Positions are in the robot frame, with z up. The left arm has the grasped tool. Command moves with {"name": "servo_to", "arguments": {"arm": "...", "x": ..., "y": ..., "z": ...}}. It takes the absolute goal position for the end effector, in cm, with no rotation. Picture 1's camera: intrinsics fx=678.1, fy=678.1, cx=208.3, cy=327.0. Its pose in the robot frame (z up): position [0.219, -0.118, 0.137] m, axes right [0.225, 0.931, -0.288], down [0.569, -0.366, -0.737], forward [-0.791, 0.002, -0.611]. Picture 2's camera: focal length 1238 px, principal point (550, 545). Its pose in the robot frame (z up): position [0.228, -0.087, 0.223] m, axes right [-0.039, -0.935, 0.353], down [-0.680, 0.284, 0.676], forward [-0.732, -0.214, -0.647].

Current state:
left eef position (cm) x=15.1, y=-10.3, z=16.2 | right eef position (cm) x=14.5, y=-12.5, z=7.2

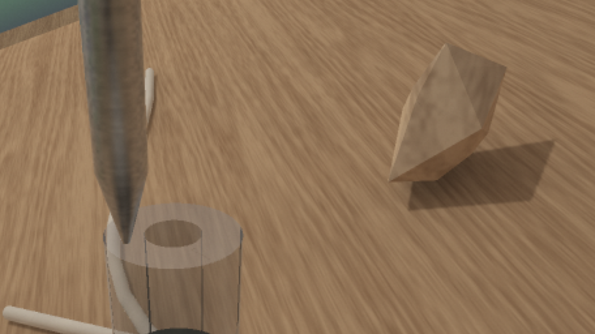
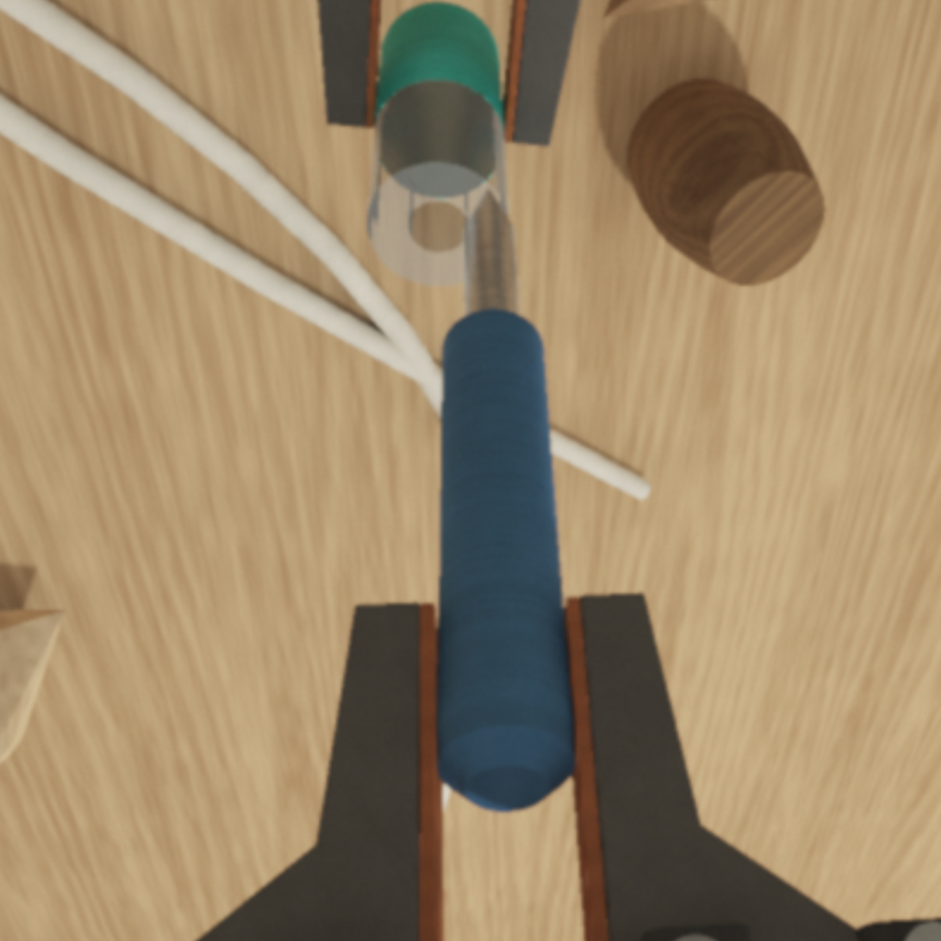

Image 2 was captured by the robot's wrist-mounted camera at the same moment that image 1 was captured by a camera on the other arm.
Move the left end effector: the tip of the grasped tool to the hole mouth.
{"name": "servo_to", "arguments": {"arm": "left", "x": 14.5, "y": -9.8, "z": 15.8}}
